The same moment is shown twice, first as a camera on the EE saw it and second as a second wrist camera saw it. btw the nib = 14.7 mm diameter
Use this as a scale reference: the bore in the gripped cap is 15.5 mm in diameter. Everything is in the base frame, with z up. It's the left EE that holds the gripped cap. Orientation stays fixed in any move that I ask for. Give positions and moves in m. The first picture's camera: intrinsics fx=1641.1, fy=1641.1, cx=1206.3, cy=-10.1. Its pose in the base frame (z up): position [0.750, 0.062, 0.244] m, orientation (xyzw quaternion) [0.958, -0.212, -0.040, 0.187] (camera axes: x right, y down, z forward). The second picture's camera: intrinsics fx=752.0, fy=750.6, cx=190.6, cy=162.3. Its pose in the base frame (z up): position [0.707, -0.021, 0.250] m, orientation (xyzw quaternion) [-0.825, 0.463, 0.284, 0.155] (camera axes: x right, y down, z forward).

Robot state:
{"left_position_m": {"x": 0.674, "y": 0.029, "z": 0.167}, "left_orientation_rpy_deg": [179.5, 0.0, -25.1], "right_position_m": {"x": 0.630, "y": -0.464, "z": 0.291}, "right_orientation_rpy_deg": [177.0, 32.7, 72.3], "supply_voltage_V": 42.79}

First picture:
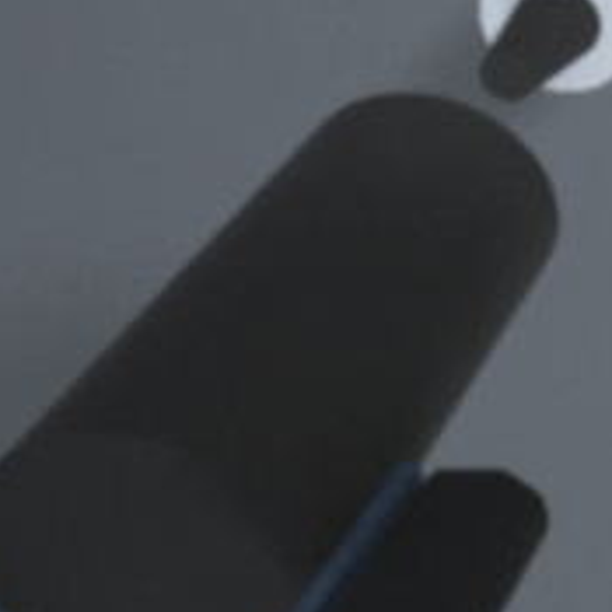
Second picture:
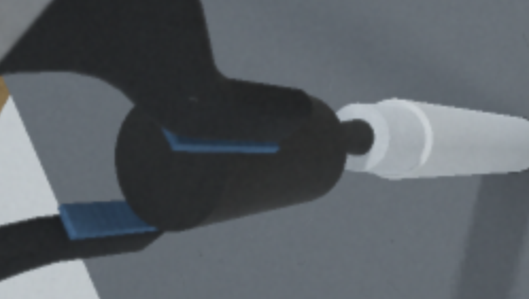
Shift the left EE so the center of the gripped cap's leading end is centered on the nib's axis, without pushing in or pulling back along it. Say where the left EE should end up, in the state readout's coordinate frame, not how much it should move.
{"x": 0.675, "y": 0.032, "z": 0.167}
